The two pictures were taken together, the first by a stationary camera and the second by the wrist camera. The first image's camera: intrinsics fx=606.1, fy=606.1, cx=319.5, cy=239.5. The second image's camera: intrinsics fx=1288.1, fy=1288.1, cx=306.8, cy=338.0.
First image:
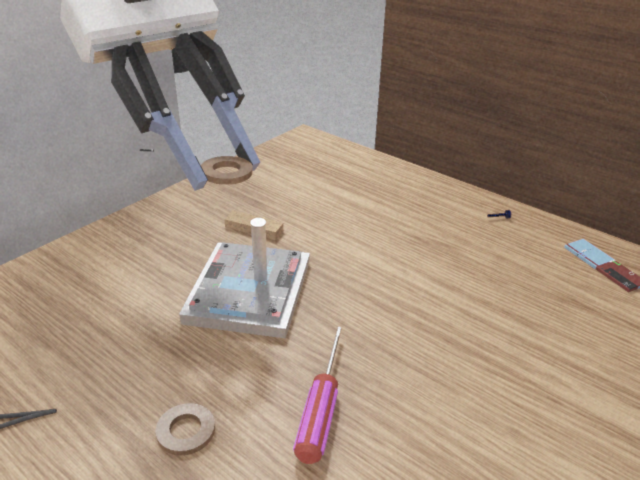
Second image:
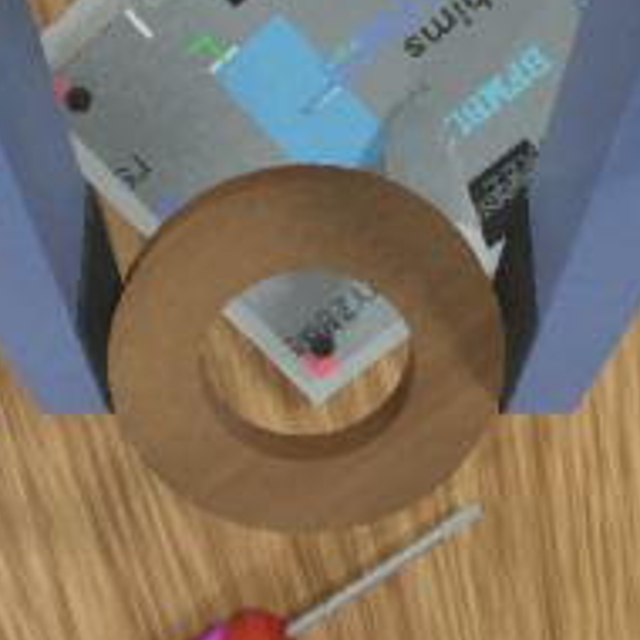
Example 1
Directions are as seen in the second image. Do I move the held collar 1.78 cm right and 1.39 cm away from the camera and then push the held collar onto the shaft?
Not yet. Swing the held collar's back end 2.8 deg left, pivoting on its leading end. Then make that move, and push it straight on.

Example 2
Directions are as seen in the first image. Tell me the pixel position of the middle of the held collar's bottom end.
(226,173)

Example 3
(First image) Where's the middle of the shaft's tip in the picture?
(258,222)

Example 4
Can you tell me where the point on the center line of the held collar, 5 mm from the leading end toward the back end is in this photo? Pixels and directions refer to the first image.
(226,167)

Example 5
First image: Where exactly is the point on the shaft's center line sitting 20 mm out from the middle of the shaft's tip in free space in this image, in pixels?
(257,201)

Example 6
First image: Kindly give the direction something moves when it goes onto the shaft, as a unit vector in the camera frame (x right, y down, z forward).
[-0.02, 0.82, 0.57]

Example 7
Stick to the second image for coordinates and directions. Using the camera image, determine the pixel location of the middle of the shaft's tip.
(445,260)

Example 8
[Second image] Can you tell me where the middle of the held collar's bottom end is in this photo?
(305,345)

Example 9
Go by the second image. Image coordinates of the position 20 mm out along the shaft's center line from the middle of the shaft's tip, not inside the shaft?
(460,324)

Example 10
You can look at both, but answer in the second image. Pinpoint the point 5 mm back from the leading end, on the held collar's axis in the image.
(308,368)

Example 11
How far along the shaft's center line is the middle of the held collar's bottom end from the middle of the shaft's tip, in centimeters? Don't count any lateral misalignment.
4.76 cm

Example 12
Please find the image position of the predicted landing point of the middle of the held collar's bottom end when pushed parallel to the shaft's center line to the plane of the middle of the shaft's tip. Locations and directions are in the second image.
(306,185)

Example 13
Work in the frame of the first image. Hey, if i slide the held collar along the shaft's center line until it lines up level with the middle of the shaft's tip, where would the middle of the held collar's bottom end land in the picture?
(230,224)
